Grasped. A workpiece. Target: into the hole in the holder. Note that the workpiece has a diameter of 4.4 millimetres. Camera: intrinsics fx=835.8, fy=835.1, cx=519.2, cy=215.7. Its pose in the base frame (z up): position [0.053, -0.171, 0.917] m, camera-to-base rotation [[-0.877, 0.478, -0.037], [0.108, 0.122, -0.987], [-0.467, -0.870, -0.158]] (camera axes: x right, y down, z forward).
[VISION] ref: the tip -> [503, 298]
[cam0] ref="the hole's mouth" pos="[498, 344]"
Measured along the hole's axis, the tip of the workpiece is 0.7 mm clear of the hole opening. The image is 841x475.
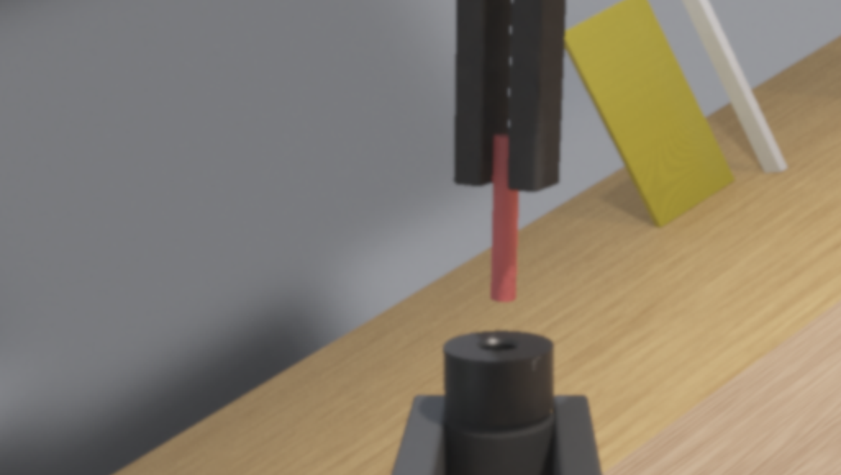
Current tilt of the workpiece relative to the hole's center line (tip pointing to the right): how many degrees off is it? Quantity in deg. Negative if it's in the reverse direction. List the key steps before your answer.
Tip at [503, 298]
20 mm back along its center line: [506, 181]
If it were straight, that would be at [501, 180]
The difference has a component of 4.5 px to the right
At about 6.07 px/mm, that's 4.5 / 6.07 = 0.7 mm
Its tail end leans asin(0.7 / 20) = 2° that way, so its tip points to the left
=> -2
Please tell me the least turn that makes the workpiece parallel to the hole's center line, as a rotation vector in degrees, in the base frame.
[4, 2, 2]
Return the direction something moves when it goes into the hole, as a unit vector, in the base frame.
[0.46, 0.00, -0.89]
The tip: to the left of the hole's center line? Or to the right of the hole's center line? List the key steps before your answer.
Tip at [503, 298], hole at [498, 344]
Gap along the axis ≈ 0.7 mm
Pushed straight in, it lands at [503, 302]
Its miss has a component of 5.1 px to the right
Scale that way ≈ 6.52 px/mm
Offset = 5.1 / 6.52 = 0.8 mm
=> right
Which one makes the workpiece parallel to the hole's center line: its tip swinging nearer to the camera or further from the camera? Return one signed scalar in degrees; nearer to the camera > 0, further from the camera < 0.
+5
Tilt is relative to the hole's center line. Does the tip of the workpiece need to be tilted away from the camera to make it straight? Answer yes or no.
no
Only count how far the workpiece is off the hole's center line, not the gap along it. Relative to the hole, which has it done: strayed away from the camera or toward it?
away
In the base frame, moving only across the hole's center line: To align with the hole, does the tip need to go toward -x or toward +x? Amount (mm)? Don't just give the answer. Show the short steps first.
Move to the right ≈ -0.8 mm, along [-0.88, 0.08, -0.46]
Move further from the camera ≈ -25.8 mm, along [-0.07, -1.00, -0.04]
x: -0.8 × -0.88 + -25.8 × -0.07 = 2.5 mm
=> +x, 2.5 mm
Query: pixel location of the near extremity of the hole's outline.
[498, 349]
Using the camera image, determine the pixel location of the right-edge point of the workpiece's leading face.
[516, 298]
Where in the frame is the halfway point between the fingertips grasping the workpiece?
[507, 184]
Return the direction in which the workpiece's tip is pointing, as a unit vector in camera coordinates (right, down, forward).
[-0.03, 0.98, 0.20]
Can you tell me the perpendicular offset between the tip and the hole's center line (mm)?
25.8 mm
